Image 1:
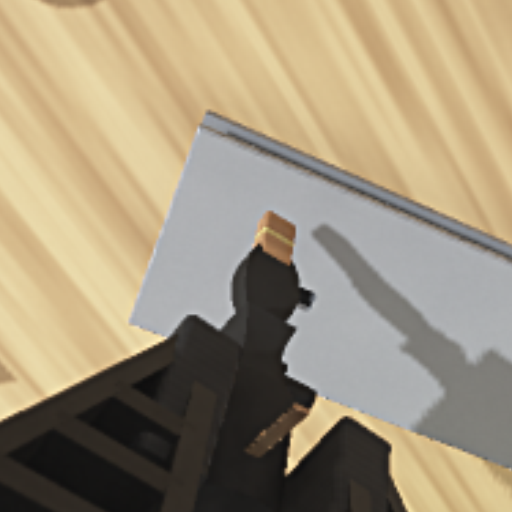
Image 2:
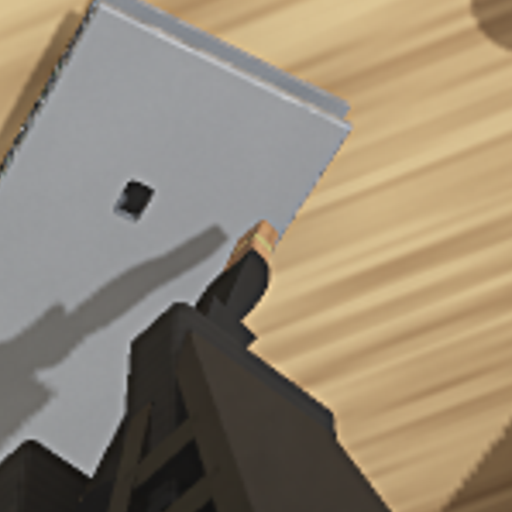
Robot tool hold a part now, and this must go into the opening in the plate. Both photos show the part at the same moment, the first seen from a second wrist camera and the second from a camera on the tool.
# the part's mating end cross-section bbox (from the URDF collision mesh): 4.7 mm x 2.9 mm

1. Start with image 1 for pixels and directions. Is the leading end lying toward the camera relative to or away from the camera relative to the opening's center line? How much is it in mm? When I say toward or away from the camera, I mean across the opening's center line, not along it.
Toward, 14.4 mm
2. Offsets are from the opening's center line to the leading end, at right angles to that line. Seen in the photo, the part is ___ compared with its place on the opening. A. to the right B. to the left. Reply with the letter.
B
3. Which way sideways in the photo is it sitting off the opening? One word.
left
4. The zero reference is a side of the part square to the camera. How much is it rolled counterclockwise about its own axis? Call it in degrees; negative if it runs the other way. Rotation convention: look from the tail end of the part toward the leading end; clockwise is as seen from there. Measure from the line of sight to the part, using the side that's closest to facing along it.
-25.3
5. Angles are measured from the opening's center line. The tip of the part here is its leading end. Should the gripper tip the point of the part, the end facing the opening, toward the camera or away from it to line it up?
Away from it
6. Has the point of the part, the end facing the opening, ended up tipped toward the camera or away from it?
Toward the camera
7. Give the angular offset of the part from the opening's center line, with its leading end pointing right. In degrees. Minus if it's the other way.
-3.8
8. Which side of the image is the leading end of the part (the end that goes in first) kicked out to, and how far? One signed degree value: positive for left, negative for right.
3.8°
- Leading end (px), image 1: (277, 224)
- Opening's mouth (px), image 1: (296, 296)
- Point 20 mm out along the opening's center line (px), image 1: (279, 368)
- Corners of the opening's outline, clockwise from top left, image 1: (284, 280), (318, 293), (309, 312), (275, 299)
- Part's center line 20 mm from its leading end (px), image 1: (258, 328)
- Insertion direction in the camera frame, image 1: [-0.02, -0.57, 0.82]
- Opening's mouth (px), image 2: (133, 201)
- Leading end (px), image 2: (258, 236)
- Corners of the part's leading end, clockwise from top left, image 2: (237, 239), (263, 217), (281, 234), (254, 256)
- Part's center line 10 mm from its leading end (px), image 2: (237, 282)
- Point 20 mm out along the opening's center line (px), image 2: (119, 298)
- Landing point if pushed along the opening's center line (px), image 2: (258, 202)
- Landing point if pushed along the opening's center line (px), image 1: (284, 201)
